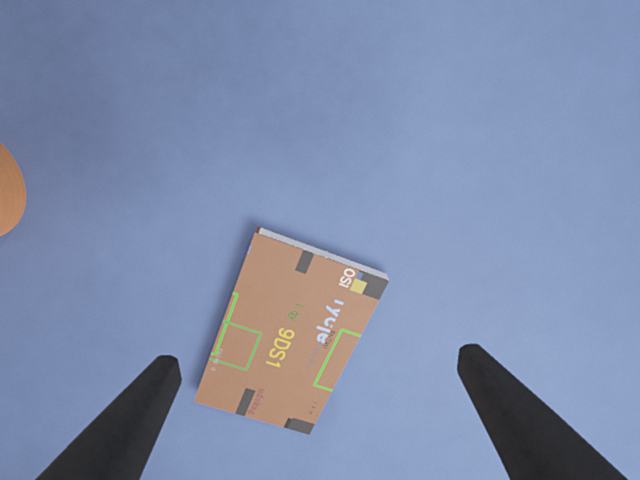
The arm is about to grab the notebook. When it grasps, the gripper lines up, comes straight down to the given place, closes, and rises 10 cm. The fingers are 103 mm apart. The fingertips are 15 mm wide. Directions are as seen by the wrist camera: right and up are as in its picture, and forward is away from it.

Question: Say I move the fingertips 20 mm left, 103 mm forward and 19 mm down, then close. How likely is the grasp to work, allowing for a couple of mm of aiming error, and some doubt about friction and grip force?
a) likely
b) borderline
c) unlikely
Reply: b
